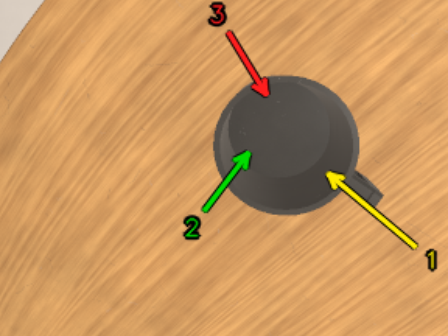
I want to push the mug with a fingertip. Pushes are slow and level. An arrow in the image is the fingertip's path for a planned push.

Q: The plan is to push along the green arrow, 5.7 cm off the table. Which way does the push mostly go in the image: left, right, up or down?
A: up

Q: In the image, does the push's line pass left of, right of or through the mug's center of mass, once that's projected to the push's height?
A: Left of it

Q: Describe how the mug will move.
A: It slides, and turns clockwise by about 20° (seen from above).
